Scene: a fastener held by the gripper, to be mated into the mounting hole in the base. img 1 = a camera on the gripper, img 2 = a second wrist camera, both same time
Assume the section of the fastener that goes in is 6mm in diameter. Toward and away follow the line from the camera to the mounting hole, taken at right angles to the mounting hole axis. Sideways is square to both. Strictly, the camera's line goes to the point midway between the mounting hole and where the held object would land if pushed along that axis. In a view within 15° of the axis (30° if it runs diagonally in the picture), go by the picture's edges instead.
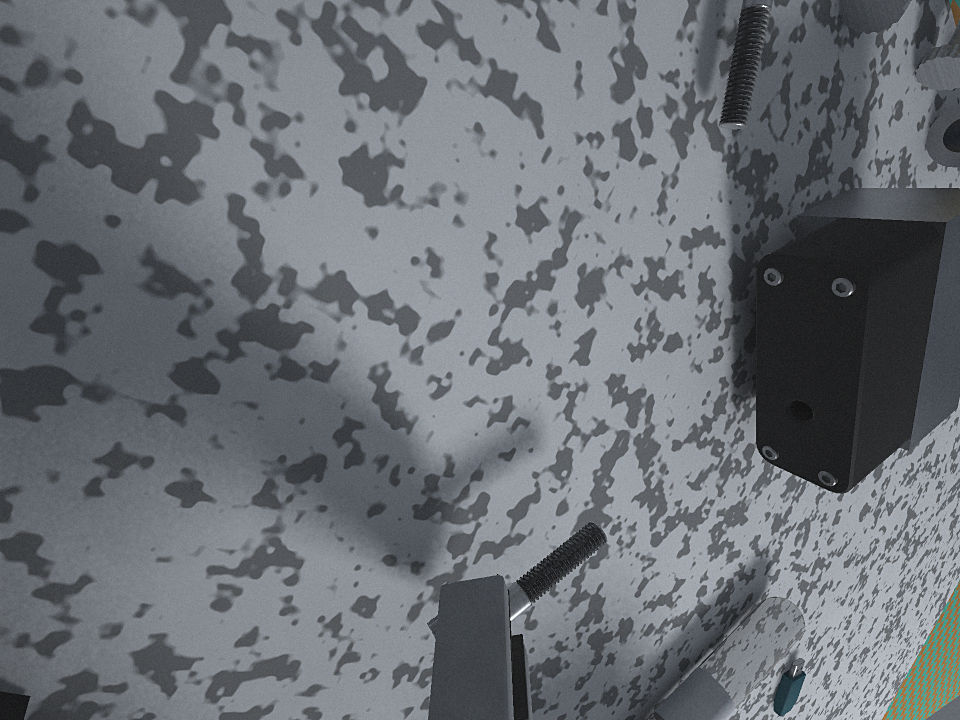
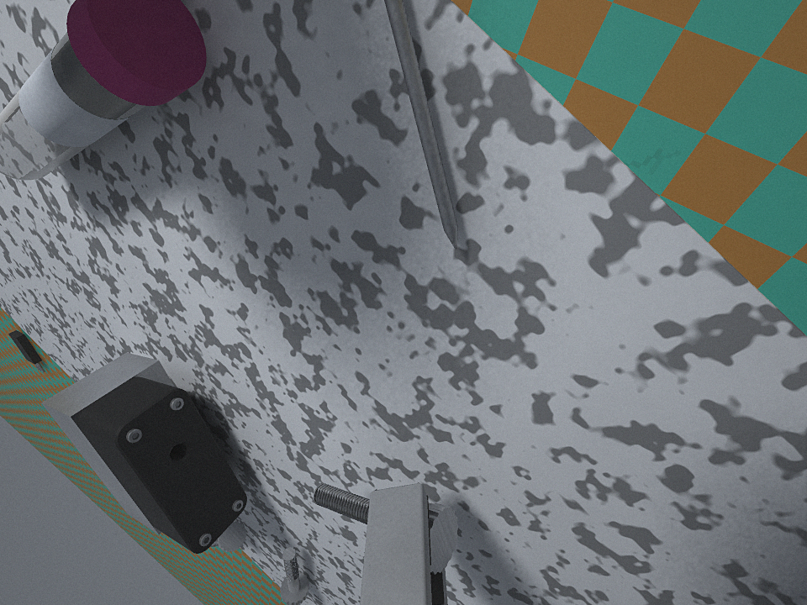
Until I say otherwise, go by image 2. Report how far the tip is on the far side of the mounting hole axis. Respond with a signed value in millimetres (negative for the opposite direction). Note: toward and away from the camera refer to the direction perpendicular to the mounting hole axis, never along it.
2.2
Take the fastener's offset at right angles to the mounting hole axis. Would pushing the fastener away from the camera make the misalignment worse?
Yes
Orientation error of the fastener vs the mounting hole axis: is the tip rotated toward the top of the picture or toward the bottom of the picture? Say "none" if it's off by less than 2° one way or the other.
none
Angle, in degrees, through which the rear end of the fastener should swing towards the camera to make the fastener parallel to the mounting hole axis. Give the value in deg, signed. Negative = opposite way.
-4
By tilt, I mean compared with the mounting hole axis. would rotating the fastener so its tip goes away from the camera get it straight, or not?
no
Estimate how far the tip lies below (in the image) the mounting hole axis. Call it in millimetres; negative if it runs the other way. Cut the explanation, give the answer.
-5.0
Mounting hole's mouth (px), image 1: (799, 412)
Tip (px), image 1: (598, 531)
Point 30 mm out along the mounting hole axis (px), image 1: (724, 466)
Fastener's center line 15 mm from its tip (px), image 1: (548, 572)
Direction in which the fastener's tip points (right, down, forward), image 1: [0.81, -0.47, 0.35]
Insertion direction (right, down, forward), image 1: [0.84, -0.40, 0.37]
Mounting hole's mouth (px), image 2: (179, 452)
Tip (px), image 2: (320, 493)
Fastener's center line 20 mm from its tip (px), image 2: (372, 513)
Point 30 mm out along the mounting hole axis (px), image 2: (229, 475)
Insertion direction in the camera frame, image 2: [-0.84, -0.05, 0.55]
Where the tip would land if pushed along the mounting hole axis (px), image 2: (192, 441)
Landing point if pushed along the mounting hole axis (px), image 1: (779, 405)
